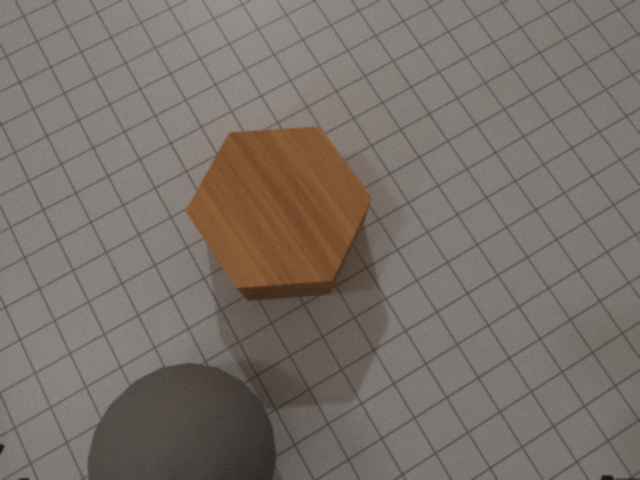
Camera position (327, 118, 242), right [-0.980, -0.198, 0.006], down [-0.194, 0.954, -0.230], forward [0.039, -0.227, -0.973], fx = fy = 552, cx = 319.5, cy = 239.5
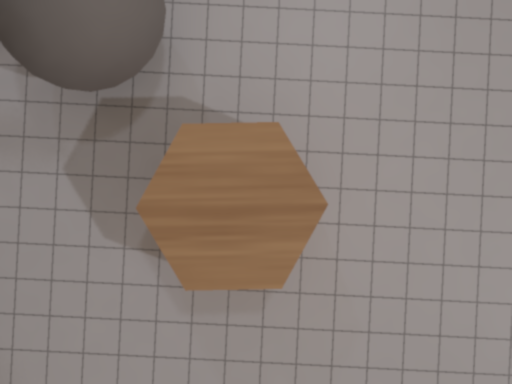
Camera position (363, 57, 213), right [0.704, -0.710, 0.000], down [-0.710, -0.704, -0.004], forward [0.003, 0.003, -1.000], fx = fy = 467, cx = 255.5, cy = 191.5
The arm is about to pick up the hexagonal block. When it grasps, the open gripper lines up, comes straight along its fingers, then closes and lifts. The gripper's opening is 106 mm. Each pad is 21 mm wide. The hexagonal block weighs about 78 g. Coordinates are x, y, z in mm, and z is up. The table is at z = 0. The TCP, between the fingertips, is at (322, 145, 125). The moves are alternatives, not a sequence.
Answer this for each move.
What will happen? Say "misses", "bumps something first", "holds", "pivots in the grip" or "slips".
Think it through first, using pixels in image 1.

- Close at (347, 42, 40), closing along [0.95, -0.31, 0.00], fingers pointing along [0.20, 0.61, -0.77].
Open fingertips: (192, 99) and (427, 227)
Their height above the table: 40 mm
Way in: clear.
The fingers overlap it by 8 mm from their tips.
They meet a corner or a slope.
That's too steep for friction to hold.
Answer: slips

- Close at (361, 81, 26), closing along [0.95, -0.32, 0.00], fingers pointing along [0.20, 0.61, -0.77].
Open fingertips: (142, 196) and (369, 326)
Their height above the table: 26 mm
Way in: clear.
The fingers overlap it by 26 mm from their tips.
Width at the pads: 63 mm
Once gripped, the pads press on it head-on.
Weight: about 78 g
Center of mass: (282, 217)
The pads can hold that.
Answer: holds
